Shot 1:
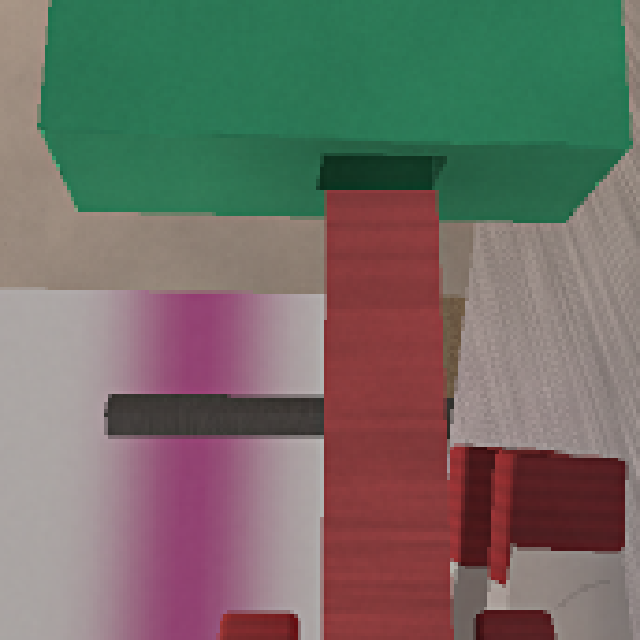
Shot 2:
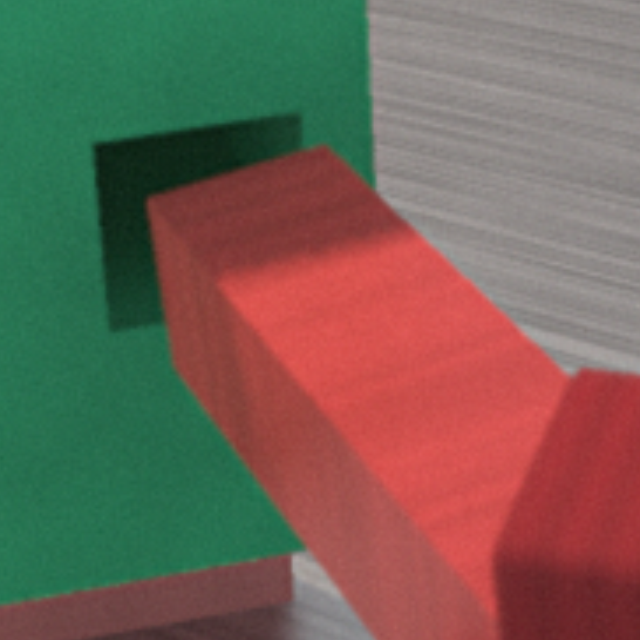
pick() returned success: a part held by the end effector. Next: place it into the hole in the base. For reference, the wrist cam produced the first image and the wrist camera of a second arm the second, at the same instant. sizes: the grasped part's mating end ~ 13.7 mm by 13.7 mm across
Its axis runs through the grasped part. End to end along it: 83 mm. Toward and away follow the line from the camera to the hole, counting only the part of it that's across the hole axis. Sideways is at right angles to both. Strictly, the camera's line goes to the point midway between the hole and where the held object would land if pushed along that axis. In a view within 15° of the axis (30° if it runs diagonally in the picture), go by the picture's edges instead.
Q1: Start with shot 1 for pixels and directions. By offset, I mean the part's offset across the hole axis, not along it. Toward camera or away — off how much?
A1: 2 mm toward the camera.
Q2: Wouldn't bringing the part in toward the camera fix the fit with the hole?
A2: No
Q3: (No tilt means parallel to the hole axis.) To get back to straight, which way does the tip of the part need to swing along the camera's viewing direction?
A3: Toward the camera
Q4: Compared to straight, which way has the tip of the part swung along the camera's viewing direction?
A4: Away from the camera
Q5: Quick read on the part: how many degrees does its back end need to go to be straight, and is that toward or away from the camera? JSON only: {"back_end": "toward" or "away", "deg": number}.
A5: {"back_end": "away", "deg": 9}
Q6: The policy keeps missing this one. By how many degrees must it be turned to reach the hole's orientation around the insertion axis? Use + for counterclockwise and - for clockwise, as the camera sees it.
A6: -4°
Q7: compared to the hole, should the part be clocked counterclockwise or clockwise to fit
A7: clockwise
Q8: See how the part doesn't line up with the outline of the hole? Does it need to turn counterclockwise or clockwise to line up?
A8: clockwise
